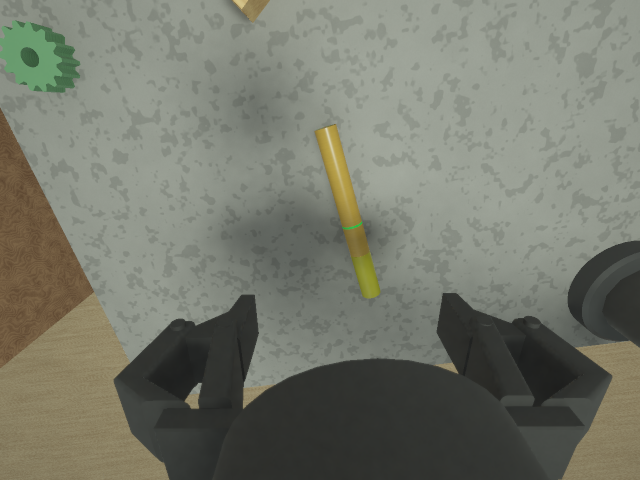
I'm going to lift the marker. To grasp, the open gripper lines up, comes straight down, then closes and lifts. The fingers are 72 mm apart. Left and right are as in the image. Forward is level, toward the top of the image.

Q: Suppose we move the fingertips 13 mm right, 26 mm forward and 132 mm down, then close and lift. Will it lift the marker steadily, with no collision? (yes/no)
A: yes

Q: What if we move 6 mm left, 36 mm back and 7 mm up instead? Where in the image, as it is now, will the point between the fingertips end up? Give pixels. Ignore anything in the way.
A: (332, 395)

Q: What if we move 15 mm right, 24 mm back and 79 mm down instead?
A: (360, 272)

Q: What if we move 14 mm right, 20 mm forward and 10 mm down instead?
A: (383, 256)

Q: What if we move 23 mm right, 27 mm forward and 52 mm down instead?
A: (386, 208)
